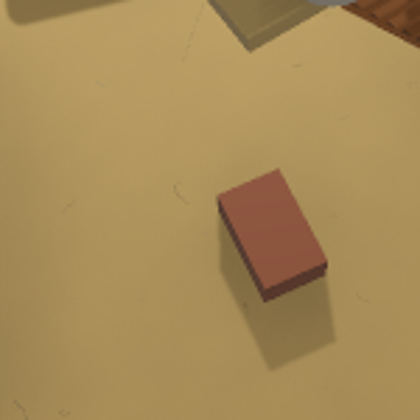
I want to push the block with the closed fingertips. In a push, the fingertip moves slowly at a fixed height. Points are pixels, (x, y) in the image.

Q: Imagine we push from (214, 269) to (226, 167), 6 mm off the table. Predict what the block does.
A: It slides, and turns clockwise by about 25° (seen from above).
